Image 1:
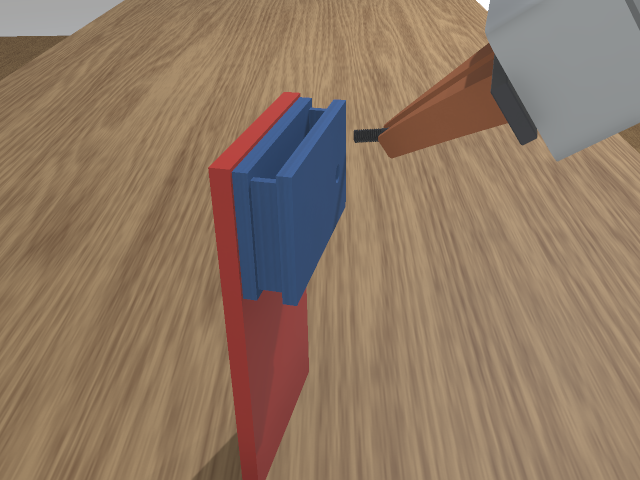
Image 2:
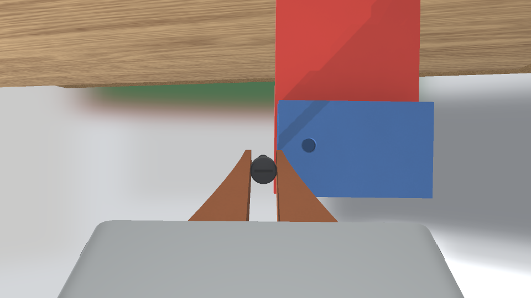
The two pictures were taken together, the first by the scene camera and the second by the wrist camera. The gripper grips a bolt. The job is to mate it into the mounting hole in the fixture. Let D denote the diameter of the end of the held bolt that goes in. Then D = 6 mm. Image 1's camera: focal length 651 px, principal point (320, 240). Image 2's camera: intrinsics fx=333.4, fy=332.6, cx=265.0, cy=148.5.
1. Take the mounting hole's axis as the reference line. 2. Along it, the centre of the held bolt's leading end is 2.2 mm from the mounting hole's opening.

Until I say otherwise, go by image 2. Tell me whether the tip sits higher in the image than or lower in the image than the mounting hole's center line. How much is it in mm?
Lower, 7.5 mm

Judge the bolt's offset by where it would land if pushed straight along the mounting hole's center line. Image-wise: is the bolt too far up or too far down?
Too far down

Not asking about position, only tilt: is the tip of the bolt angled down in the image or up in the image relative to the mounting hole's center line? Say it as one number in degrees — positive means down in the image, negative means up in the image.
-8

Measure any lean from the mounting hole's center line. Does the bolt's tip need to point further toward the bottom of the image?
Yes

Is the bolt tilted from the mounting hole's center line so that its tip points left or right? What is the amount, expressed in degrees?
Left, 1°
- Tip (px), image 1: (354, 136)
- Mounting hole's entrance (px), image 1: (337, 173)
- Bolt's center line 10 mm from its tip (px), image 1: (377, 135)
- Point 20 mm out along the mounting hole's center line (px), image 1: (385, 177)
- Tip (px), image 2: (263, 160)
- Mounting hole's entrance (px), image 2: (309, 145)
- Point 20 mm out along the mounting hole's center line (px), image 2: (315, 145)
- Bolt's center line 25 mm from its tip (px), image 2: (263, 170)
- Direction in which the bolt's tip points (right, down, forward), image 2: [-0.02, -0.15, 0.99]
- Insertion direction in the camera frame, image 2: [0.00, -0.01, 1.00]
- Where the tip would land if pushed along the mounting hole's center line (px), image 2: (263, 160)
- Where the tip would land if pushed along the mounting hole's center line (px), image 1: (349, 135)

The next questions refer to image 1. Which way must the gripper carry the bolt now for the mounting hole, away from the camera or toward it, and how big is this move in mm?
Toward the camera, 18.4 mm.

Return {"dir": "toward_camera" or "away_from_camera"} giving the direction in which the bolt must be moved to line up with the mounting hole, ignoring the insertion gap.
{"dir": "toward_camera"}
